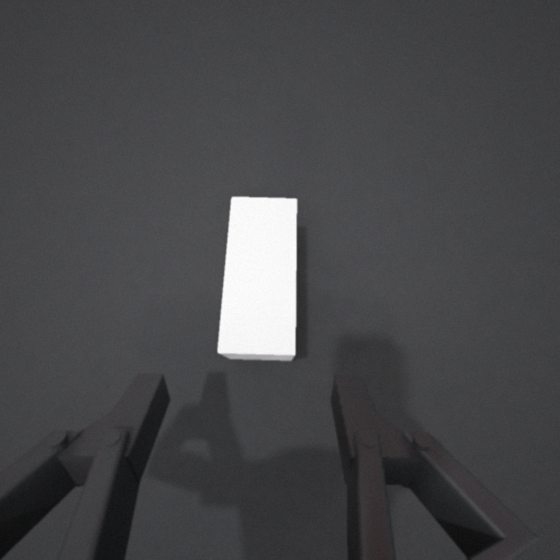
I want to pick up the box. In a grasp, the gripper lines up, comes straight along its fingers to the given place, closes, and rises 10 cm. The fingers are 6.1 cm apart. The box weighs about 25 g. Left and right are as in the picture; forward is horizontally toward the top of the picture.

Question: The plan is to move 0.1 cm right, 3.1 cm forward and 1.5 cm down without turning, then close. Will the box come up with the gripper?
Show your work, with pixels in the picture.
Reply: Open fingertips: (189, 313) and (325, 314)
Their height above the table: 3.8 cm
Way in: clear.
The fingers overlap it by 0.6 cm from their tips.
Width at the pads: 3.3 cm
Once gripped, the pads press on it head-on.
Weight: about 25 g
Center of mass: (262, 281)
The pads can hold that.
Answer: Yes
